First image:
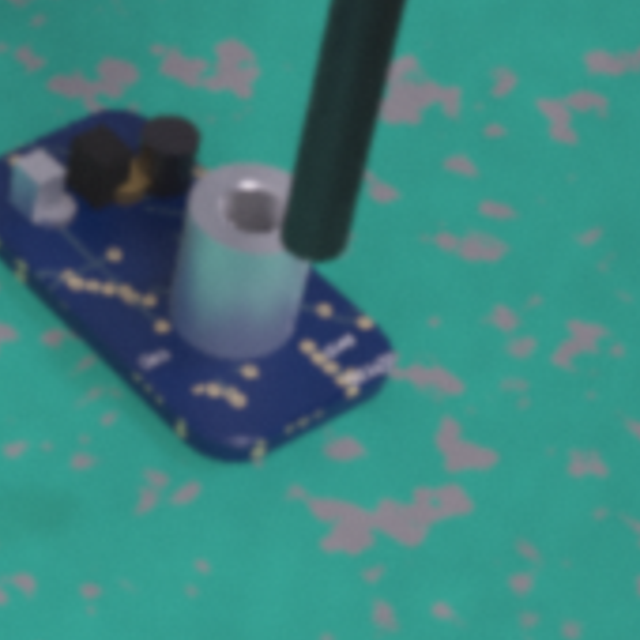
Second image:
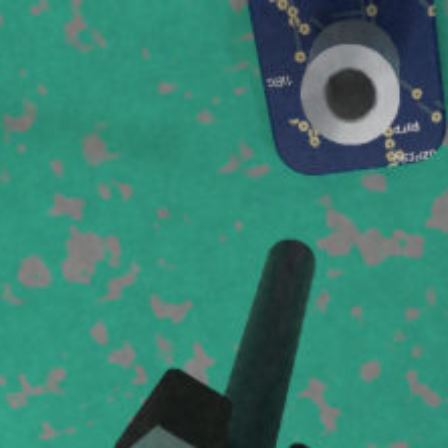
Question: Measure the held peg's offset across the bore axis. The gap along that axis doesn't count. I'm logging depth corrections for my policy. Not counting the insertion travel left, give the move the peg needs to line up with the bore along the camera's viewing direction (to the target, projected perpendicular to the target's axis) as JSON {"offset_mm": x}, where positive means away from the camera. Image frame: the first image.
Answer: {"offset_mm": 19.0}
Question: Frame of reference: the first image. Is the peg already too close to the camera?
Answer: Yes
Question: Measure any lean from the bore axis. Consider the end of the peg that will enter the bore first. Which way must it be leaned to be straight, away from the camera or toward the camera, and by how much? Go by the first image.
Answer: Toward the camera, 2.3°
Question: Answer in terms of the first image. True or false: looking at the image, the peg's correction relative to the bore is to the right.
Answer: False
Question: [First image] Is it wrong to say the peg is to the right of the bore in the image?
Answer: No
